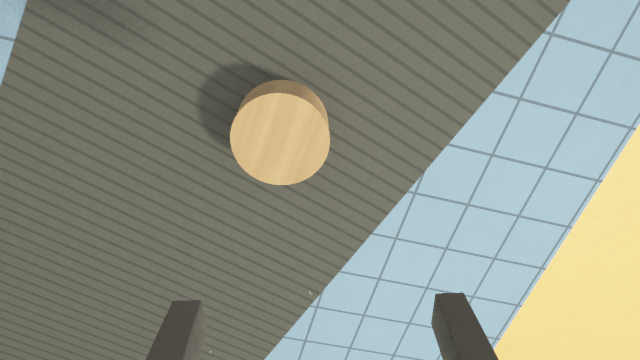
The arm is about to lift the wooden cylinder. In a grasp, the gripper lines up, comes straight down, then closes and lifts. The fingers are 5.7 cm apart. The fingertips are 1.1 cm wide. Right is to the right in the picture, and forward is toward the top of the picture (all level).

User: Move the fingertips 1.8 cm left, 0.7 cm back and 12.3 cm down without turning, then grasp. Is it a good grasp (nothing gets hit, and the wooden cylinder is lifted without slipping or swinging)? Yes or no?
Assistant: Yes

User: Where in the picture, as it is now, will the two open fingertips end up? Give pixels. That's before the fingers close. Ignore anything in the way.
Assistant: (223, 144) and (335, 141)

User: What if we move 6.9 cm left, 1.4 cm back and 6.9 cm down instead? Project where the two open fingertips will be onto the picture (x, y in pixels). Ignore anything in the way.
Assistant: (73, 215) and (215, 212)

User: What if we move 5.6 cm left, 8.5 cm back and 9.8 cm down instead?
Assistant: (160, 296) and (265, 293)

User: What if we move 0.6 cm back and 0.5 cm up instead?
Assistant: (203, 348) and (434, 341)

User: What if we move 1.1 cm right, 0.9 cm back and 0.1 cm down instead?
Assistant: (250, 337) and (468, 331)
